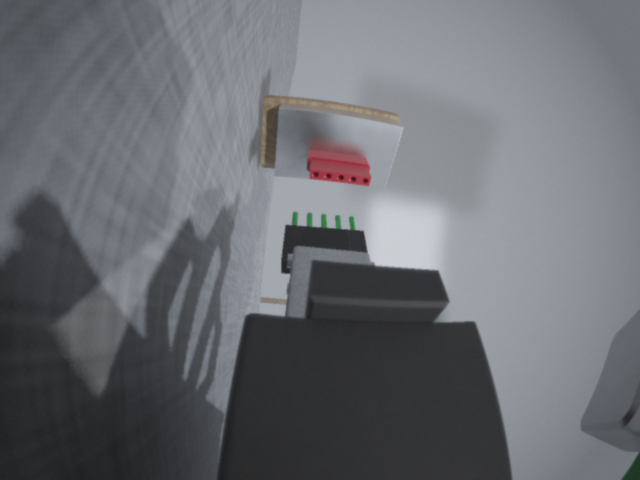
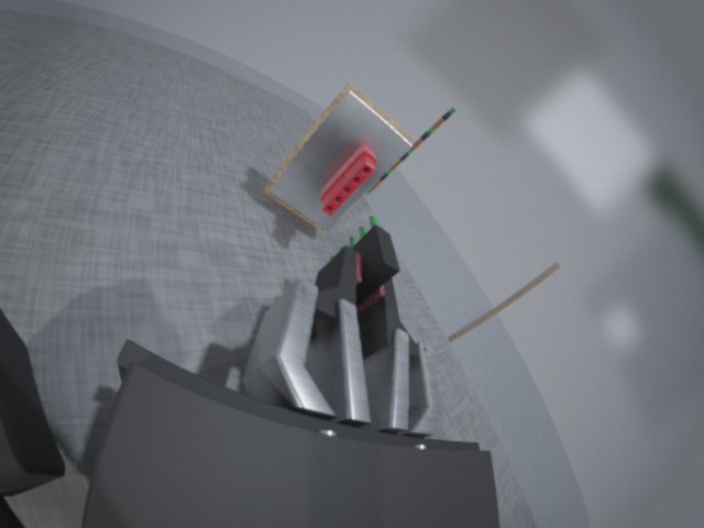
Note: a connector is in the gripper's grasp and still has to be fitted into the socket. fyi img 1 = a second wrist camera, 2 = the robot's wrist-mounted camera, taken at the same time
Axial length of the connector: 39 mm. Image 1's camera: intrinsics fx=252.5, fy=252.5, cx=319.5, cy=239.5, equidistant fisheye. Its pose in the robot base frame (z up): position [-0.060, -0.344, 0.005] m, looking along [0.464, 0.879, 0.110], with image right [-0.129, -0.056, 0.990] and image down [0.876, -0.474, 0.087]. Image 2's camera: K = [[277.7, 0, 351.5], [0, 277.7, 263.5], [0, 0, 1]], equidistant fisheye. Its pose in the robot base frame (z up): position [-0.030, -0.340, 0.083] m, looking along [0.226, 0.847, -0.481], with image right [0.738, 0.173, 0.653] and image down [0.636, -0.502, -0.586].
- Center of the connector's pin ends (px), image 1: (323, 215)
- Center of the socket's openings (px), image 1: (340, 178)
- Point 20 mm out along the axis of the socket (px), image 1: (344, 194)
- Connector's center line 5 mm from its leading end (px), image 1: (323, 221)
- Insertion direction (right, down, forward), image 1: [-0.02, -0.67, 0.74]
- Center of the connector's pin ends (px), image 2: (351, 238)
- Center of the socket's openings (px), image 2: (347, 190)
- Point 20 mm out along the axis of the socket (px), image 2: (347, 207)
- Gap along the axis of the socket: 26 mm
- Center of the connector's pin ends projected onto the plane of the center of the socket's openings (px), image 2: (351, 213)
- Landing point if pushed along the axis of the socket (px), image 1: (322, 191)
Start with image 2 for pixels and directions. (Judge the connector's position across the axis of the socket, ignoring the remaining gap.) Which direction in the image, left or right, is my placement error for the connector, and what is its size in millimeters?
Right, 2 mm
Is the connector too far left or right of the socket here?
right
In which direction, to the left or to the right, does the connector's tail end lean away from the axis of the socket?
Right
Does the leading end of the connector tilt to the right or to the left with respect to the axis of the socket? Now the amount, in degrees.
3 deg left
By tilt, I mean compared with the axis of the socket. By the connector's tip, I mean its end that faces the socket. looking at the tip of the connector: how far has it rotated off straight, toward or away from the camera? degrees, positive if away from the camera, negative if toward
-3°
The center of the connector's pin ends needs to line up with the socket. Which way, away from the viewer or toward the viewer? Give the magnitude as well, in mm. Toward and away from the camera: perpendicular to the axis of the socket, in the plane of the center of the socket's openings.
15 mm toward
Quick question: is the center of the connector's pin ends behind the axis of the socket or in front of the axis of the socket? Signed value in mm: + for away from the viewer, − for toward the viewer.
15
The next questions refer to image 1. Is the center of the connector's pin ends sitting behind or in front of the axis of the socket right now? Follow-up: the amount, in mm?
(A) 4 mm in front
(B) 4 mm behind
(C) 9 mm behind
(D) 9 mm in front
C
